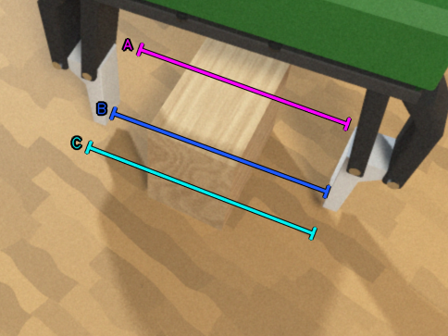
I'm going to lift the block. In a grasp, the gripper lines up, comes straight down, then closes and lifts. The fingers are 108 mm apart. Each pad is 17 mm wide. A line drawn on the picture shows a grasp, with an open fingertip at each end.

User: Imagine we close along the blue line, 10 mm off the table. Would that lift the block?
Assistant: Yes
